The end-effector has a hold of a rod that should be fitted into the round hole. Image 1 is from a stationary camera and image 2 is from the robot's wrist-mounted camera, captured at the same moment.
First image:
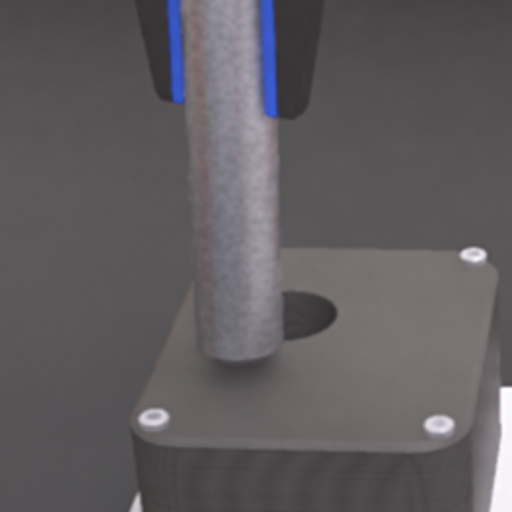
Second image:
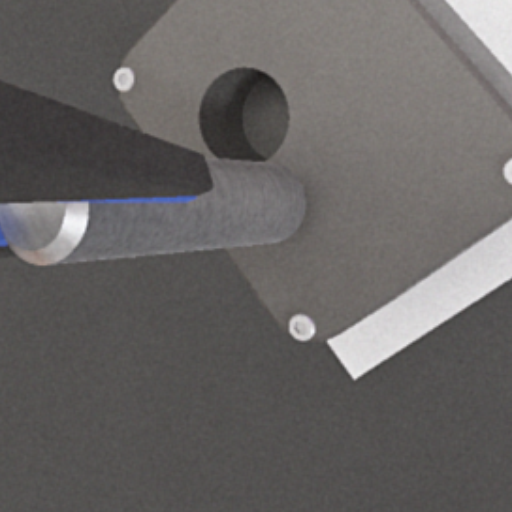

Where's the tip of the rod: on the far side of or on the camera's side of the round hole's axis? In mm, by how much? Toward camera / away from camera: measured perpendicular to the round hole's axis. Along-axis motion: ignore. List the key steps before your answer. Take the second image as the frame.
The second image: leading end at (272, 203), round hole at (242, 117)
The first image: leading end at (240, 351), round hole at (284, 315)
Let g be the gap along the axis, d the offset away from the second image's camera, and s the offset downward in the second image
s ≈ 18.3 mm
In the second image it looks -6.1 mm out along the axis: 0.43 g + 0.9 d - 0.11 s = -6.1
In the first image it looks -6.1 mm out along the axis: 0.88 g + 0.33 d - 0.33 s = -6.1
Solving: g = 2.0 mm, d = -5.5 mm
So: 5.5 mm to the camera's side
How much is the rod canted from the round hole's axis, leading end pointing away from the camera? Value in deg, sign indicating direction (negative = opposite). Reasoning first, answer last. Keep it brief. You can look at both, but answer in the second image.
If it were straight, the rod would be seen about 24° from end-on
It's seen about 25° from end-on
Its tail end leans 25 - 24 = 1° away from the camera, so its leading end points towards the camera
So: -1
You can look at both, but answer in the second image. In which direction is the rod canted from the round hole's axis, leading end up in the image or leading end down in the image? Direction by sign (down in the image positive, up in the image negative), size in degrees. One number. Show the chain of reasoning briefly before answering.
Leading end at (272, 203)
50 mm back along its center line: (133, 204)
If it were straight, that would be at (141, 231)
The difference has a component of 27.6 px up in the image
At about 6.42 px/mm, that's 27.6 / 6.42 = 4.3 mm
Its tail end leans asin(4.3 / 50) = 5° that way, so its leading end points down in the image
So: 5
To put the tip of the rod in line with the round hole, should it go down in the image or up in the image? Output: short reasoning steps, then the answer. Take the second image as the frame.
Leading end at (272, 203), round hole at (242, 117)
Gap along the axis ≈ 2.1 mm
Pushed straight in, it lands at (276, 202)
Its miss has a component of 87.8 px down in the image
Scale that way ≈ 4.81 px/mm
Offset = 87.8 / 4.81 = 18.3 mm
So: Up
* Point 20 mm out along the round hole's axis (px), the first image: (277, 223)
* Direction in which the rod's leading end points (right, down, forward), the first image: [-0.03, 0.90, 0.43]
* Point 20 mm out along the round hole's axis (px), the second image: (196, 117)
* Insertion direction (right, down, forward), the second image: [0.56, -0.09, 0.83]
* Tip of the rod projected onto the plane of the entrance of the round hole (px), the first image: (241, 361)
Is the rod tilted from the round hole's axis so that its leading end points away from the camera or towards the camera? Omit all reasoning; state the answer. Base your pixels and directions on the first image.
Towards
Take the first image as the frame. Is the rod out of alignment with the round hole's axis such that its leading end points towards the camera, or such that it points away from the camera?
Towards
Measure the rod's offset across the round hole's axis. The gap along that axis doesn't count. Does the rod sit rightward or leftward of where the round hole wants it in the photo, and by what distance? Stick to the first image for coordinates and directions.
Leftward, 9.0 mm
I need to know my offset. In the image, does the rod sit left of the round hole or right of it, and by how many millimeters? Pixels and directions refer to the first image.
Left of it, 9.0 mm
